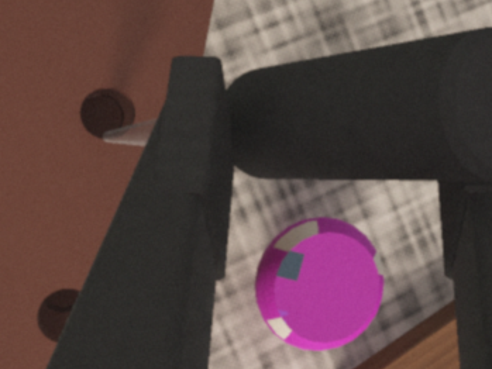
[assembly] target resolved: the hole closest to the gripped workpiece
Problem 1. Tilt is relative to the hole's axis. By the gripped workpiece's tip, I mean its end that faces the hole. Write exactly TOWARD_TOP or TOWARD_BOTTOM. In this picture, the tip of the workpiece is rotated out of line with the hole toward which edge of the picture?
TOWARD_BOTTOM
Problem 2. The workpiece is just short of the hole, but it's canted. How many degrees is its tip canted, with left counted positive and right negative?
+18°
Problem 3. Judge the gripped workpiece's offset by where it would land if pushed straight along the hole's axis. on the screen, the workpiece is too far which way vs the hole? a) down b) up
a
